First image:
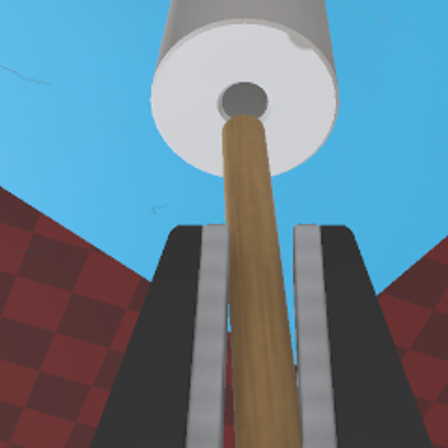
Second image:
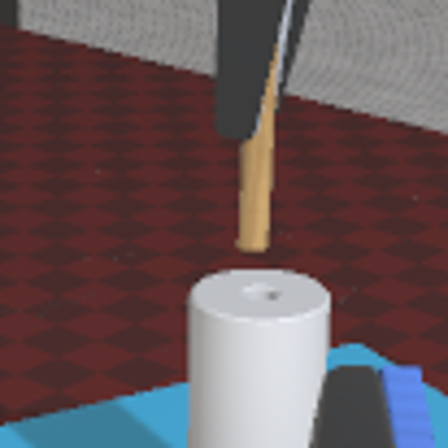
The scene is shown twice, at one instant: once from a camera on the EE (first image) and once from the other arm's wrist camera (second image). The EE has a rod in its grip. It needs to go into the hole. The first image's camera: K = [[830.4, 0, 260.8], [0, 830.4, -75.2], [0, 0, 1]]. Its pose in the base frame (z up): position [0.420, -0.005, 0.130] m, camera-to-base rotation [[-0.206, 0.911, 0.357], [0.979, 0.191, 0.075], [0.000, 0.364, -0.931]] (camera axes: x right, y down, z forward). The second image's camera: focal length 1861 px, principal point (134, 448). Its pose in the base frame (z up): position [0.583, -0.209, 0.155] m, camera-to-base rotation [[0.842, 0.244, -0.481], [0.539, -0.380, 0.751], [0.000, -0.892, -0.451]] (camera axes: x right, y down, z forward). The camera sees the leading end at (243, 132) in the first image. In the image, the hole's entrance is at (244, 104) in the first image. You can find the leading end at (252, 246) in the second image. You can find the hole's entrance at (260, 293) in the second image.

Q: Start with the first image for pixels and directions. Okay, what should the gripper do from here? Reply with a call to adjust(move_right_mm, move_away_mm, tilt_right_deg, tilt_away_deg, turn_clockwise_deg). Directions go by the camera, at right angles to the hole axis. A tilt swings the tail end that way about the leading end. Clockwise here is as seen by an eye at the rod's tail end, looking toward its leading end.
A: adjust(0.1, 1.3, -4, 0, 0)
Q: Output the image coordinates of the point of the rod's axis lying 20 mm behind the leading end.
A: (257, 297)
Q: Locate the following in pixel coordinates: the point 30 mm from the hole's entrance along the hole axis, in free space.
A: (236, 349)
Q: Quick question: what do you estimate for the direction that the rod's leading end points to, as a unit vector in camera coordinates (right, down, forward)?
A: [-0.07, -0.36, 0.93]
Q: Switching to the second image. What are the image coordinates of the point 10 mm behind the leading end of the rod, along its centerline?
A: (256, 175)
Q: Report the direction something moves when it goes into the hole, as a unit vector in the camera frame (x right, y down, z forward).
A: [0.00, 0.89, 0.45]
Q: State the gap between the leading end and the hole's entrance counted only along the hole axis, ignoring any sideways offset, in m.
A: 0.0067 m
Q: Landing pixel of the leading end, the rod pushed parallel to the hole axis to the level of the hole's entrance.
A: (251, 291)
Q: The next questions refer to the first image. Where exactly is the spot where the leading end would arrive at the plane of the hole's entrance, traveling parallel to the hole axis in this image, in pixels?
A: (244, 93)
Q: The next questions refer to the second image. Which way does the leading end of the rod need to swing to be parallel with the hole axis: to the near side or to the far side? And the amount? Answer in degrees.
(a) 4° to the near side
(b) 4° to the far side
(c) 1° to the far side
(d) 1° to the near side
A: b
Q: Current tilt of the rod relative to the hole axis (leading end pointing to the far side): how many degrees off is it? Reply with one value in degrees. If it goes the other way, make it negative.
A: -4
